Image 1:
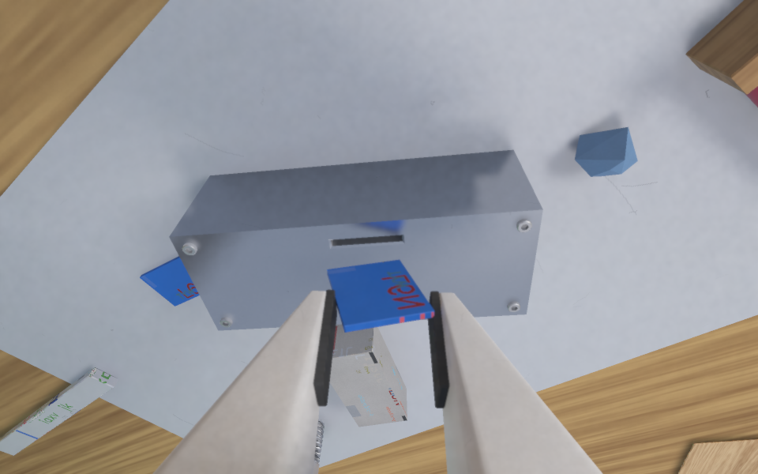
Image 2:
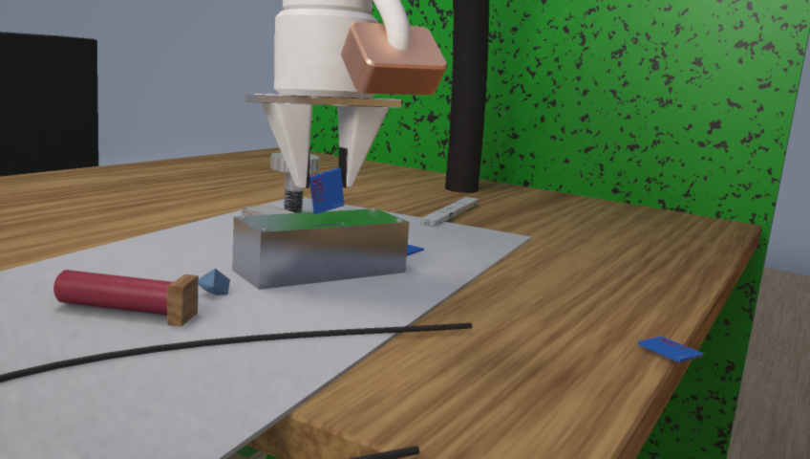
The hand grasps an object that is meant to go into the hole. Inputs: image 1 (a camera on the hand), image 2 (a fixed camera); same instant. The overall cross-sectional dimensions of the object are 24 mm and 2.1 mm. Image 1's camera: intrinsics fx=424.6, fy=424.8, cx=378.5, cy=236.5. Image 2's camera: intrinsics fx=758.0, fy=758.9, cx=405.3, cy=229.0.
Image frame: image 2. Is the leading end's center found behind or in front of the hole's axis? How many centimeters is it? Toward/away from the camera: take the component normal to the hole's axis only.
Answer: Behind, 0.16 cm
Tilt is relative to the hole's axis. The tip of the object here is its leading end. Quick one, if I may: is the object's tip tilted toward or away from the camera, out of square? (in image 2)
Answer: Away
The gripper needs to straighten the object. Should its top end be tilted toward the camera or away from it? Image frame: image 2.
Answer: away
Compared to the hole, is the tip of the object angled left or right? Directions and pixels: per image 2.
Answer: Right.
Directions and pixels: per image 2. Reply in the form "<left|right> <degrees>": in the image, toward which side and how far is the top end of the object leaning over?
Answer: left 8
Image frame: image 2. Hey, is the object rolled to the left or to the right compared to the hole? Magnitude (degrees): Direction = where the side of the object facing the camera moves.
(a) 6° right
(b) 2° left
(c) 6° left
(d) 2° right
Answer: c
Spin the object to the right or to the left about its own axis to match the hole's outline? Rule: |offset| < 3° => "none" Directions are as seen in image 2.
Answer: Right
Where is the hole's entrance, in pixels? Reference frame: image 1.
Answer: (366, 241)
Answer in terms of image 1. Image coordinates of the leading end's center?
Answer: (363, 267)
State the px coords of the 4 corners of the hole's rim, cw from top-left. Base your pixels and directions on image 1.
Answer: (330, 241), (402, 236), (402, 242), (331, 247)
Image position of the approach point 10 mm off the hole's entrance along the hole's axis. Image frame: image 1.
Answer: (365, 261)
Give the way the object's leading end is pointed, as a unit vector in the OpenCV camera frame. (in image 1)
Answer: [-0.25, -0.38, 0.89]
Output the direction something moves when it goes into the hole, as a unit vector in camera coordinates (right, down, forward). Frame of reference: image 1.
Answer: [0.02, -0.62, 0.79]
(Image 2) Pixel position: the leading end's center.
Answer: (329, 209)
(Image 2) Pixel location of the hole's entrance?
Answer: (328, 224)
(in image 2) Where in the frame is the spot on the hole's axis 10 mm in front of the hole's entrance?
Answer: (329, 211)
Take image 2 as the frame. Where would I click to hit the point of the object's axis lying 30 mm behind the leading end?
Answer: (325, 174)
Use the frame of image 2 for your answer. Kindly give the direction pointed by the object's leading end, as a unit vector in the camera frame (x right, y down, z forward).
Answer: [0.04, 0.83, 0.56]
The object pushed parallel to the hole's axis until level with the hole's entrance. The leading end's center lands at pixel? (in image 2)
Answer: (328, 224)
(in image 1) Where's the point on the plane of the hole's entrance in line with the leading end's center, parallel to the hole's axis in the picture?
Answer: (365, 245)
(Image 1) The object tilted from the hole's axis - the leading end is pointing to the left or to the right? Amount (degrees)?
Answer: Left, 14°
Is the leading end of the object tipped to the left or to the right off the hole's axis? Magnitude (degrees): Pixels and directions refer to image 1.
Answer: Left, 14°
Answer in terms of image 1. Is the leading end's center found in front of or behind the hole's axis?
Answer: Behind
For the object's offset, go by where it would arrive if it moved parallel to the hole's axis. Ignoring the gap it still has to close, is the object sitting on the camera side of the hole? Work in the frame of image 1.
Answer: No
